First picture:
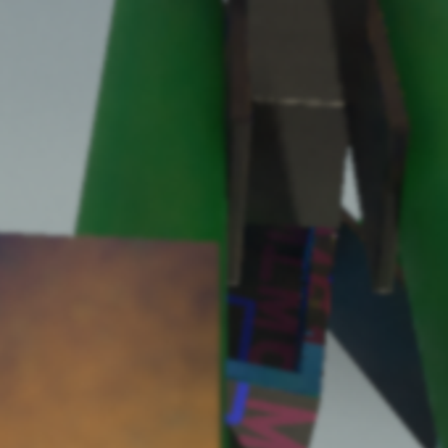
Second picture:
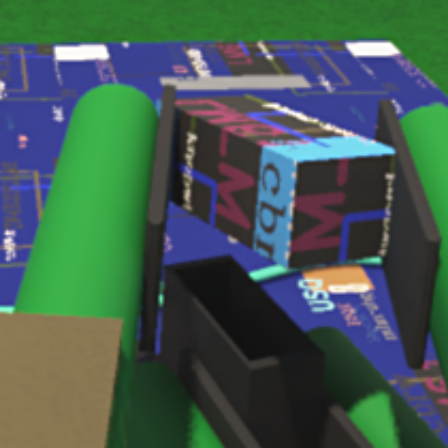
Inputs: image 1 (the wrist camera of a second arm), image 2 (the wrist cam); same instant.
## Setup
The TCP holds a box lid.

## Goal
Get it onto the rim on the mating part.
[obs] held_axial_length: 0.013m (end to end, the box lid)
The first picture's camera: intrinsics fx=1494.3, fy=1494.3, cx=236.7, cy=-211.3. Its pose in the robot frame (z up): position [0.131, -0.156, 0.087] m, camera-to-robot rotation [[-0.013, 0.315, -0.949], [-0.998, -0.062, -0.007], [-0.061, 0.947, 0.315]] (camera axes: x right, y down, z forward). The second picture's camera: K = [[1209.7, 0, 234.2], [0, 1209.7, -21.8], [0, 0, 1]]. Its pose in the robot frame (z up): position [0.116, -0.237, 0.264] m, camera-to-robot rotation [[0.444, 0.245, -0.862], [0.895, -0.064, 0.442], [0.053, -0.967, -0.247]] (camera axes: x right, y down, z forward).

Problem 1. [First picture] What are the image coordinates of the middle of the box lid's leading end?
[262, 265]

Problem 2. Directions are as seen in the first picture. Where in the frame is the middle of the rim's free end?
[283, 148]

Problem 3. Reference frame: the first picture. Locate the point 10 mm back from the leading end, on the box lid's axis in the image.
[249, 330]

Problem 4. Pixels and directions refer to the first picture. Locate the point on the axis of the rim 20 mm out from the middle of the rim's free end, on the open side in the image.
[269, 297]

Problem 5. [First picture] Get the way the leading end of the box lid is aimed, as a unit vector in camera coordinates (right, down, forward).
[0.15, -0.89, -0.43]

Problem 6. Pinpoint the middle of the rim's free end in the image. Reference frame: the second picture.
[239, 306]

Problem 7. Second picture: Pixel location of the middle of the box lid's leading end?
[263, 222]

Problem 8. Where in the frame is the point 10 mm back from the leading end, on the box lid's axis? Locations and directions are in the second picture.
[269, 149]

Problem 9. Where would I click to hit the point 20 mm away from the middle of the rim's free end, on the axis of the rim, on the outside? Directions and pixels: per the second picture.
[248, 172]

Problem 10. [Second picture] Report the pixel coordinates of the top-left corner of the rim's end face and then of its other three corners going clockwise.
[163, 265], [230, 254], [325, 353], [250, 369]

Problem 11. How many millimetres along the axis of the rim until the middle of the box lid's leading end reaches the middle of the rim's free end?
13.8 mm

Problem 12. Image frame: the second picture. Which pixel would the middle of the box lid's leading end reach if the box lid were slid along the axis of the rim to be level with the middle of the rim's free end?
[256, 314]

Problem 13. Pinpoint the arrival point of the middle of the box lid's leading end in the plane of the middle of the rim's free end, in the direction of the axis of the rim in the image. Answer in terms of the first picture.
[271, 161]

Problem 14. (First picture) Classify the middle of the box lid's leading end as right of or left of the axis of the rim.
left

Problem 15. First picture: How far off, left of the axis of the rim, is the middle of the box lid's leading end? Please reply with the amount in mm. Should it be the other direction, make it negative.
1.2

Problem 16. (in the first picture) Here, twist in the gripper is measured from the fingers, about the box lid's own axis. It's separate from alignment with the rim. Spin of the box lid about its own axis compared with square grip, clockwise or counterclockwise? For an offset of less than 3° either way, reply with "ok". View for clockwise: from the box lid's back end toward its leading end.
counterclockwise

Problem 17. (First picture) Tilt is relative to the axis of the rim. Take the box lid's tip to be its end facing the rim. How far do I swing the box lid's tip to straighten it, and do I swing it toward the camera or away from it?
6.7°, away from the camera

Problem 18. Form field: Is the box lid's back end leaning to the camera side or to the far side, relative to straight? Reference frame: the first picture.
The back end leans 6.7° to the far side.

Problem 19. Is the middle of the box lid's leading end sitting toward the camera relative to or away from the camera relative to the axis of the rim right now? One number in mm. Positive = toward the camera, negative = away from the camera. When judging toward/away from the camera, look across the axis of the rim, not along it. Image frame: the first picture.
2.7

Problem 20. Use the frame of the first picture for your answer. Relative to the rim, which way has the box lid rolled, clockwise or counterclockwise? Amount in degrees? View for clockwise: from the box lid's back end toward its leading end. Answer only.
counterclockwise, 6.4°

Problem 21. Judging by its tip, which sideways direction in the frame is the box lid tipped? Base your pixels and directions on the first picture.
Right

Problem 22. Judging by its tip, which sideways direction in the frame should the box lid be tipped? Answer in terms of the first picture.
Left

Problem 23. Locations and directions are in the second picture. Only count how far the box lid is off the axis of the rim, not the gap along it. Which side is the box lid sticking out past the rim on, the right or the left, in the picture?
right

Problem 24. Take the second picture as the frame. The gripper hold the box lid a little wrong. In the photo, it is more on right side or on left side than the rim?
Right side

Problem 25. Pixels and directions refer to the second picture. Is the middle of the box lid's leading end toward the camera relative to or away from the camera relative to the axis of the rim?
toward

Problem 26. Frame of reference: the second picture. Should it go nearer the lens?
No
